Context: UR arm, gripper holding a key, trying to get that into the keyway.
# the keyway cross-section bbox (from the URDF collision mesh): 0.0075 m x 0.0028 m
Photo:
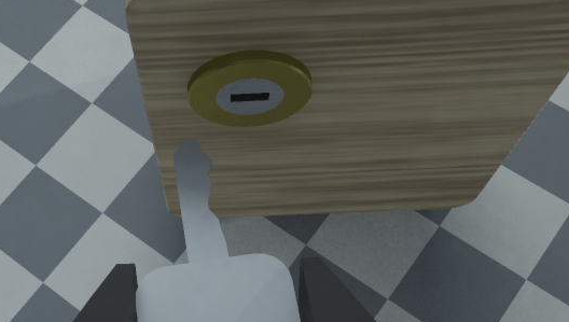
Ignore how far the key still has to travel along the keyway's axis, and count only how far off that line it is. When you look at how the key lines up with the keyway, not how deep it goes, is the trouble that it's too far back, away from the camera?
Yes
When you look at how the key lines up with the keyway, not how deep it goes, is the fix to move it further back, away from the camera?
No
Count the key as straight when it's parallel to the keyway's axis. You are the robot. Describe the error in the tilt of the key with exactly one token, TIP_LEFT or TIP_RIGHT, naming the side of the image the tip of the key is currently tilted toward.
TIP_LEFT
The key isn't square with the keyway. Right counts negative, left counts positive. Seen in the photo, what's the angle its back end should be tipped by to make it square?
7°
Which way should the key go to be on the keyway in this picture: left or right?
right
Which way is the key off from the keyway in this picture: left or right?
left
